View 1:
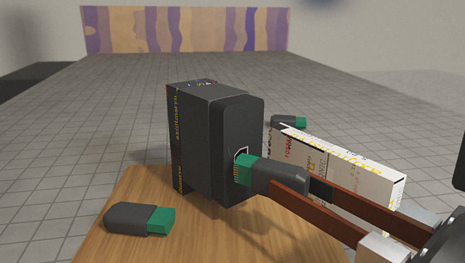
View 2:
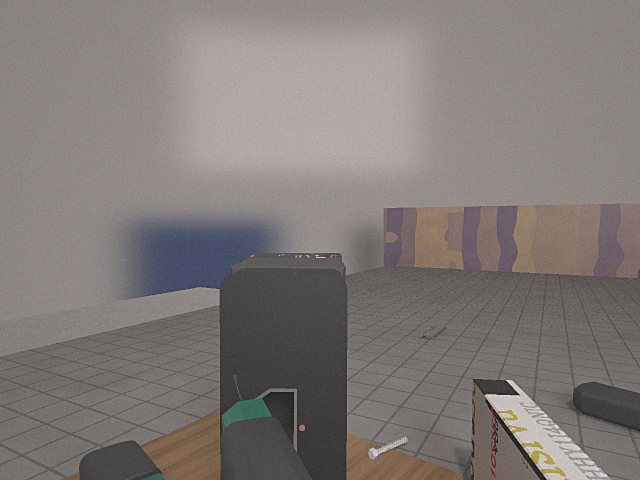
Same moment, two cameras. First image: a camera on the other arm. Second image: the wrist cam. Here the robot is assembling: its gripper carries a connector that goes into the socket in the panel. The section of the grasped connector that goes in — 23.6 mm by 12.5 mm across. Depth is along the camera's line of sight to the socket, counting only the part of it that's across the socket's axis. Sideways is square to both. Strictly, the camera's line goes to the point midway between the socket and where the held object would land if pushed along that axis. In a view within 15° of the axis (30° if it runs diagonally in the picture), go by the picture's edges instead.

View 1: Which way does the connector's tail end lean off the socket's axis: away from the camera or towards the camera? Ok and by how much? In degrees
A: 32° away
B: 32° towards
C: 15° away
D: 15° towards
C
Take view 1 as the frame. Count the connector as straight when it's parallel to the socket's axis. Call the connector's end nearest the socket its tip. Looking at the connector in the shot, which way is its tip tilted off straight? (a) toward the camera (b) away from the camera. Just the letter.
a
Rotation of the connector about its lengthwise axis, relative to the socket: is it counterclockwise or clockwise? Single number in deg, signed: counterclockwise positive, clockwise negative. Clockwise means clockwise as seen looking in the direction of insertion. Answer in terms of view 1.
1
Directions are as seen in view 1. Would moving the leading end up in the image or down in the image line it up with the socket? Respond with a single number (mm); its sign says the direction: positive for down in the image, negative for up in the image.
-5.6
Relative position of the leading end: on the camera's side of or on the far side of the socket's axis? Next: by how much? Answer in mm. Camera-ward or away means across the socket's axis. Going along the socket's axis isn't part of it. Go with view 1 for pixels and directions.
camera's side, 7.2 mm
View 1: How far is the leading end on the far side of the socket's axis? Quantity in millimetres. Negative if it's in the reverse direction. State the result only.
-7.2
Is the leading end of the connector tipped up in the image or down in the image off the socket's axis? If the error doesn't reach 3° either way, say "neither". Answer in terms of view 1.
down
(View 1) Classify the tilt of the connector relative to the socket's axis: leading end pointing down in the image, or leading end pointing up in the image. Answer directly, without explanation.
down
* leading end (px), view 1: (238, 169)
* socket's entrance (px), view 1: (240, 162)
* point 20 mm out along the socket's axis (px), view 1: (258, 172)
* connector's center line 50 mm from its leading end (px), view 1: (299, 186)
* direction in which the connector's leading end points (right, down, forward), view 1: [-0.86, -0.18, 0.48]
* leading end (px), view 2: (242, 437)
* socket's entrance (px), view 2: (274, 427)
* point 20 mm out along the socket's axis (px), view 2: (266, 461)
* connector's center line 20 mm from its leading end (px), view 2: (254, 471)
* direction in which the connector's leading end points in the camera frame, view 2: [-0.33, -0.02, 0.94]
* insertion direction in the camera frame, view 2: [0.00, -0.03, 1.00]
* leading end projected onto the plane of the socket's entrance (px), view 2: (246, 426)
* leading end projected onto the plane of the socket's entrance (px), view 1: (232, 166)
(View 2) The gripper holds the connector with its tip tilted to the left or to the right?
The tip is tilted to the left.
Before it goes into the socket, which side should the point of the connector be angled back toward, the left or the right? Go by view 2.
It should be angled back toward the right.
